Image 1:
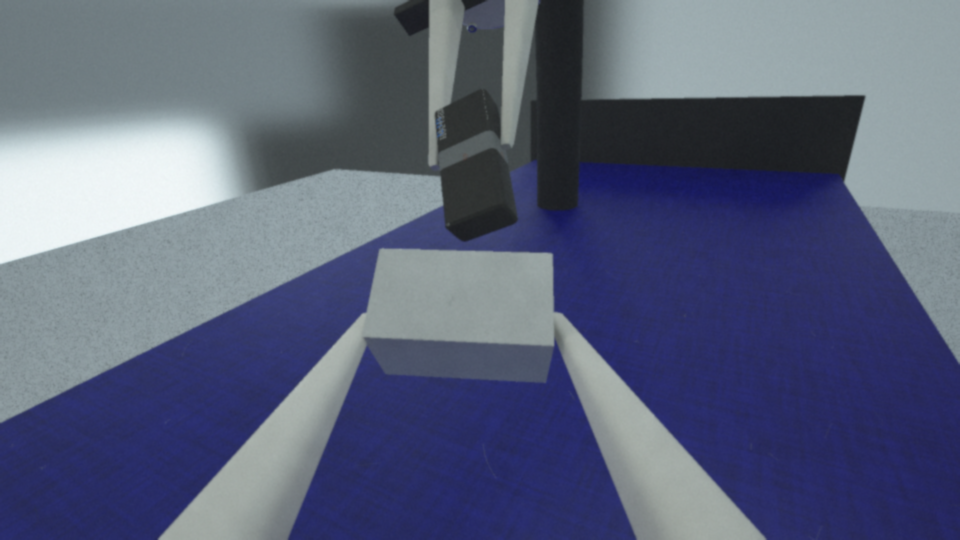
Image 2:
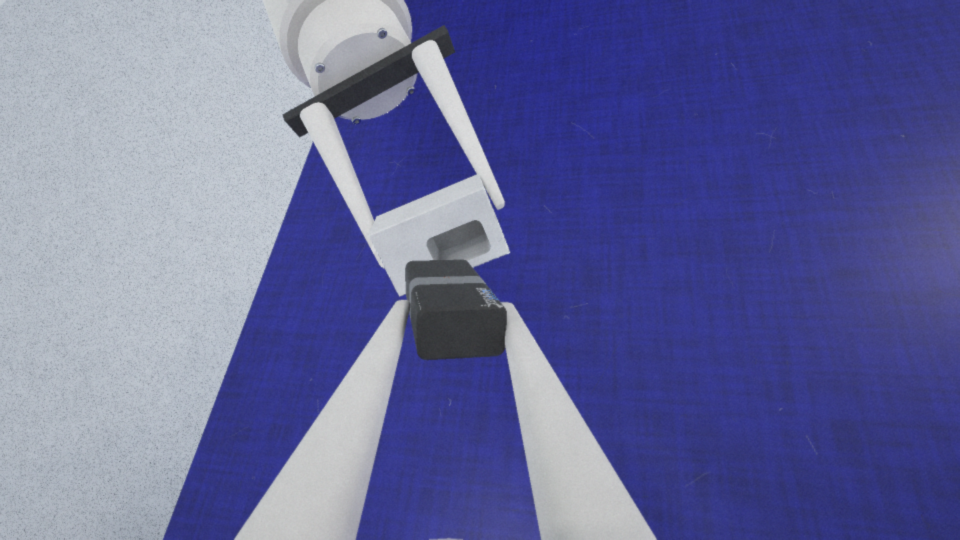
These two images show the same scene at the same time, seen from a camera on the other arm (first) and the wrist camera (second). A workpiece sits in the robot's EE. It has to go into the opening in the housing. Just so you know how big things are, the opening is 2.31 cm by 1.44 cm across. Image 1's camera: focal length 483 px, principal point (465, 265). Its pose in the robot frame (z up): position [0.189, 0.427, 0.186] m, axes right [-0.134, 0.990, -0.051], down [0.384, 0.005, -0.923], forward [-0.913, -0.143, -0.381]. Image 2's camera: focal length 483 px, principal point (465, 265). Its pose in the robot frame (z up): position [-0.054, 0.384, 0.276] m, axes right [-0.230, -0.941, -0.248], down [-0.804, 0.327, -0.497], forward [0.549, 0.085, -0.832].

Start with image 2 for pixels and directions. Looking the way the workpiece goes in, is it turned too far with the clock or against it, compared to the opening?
With it
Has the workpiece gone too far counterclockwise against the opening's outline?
No
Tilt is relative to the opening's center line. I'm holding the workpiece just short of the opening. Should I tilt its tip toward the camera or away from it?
Toward the camera.
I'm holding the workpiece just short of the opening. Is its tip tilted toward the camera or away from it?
Away from the camera.
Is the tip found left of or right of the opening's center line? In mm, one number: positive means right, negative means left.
-8.1
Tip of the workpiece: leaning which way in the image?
Left
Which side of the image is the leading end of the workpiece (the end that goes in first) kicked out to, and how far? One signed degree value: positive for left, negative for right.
8°
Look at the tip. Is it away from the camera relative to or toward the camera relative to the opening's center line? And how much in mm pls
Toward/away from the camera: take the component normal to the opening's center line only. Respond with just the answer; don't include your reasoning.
away, 4.6 mm
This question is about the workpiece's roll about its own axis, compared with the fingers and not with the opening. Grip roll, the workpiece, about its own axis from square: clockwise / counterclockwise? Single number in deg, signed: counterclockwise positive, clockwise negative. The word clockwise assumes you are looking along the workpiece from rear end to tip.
1
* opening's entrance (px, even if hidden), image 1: (447, 280)
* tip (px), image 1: (482, 225)
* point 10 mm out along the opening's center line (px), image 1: (450, 253)
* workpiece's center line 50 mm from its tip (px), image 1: (466, 114)
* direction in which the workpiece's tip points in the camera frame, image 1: [0.10, 0.88, -0.47]
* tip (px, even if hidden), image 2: (437, 278)
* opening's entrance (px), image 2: (458, 245)
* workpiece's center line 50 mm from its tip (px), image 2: (461, 330)
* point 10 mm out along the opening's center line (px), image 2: (459, 254)
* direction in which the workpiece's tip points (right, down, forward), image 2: [-0.17, -0.23, 0.96]
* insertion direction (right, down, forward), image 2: [-0.04, -0.36, 0.93]
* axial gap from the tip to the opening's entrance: 22.0 mm
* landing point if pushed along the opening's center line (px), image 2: (438, 257)
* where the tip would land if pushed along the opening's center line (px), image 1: (477, 283)
